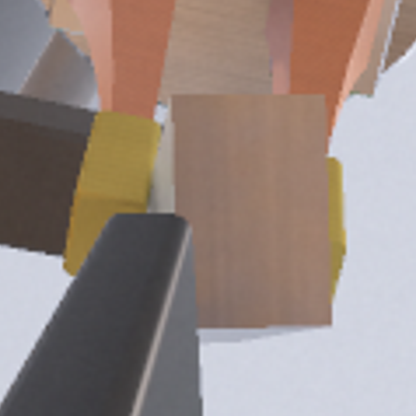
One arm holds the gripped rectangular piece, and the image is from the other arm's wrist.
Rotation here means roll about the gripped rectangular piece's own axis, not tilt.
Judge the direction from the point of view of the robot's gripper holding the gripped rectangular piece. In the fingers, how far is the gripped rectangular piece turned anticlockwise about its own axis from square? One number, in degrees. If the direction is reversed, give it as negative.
-12.0
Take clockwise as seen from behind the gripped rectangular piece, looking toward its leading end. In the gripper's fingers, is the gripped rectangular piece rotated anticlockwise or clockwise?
clockwise
